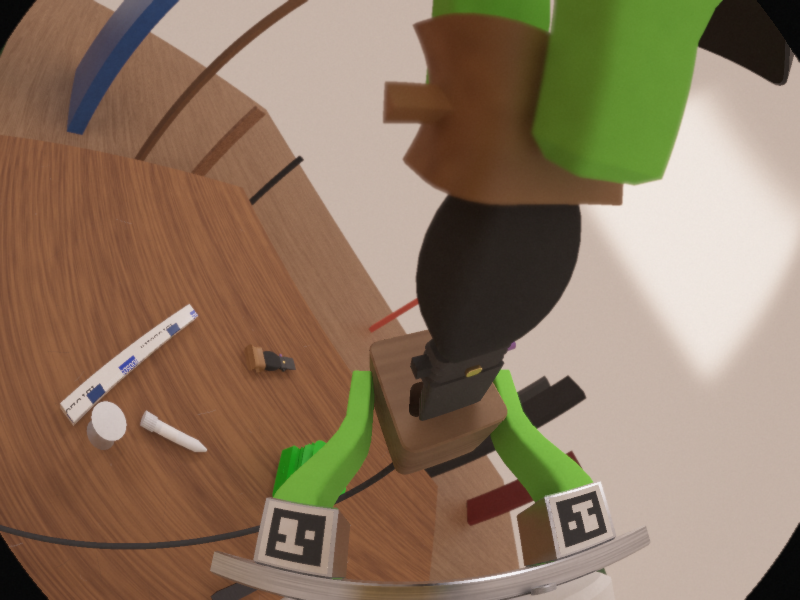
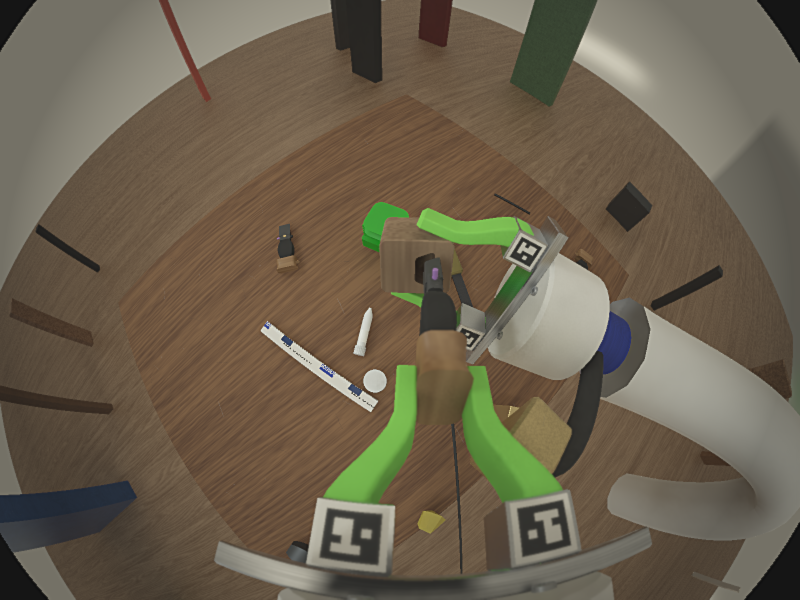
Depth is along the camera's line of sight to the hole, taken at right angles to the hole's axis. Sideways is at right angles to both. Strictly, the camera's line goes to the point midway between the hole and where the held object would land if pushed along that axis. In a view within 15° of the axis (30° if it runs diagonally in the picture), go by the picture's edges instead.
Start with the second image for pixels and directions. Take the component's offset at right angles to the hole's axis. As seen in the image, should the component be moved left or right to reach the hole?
Left
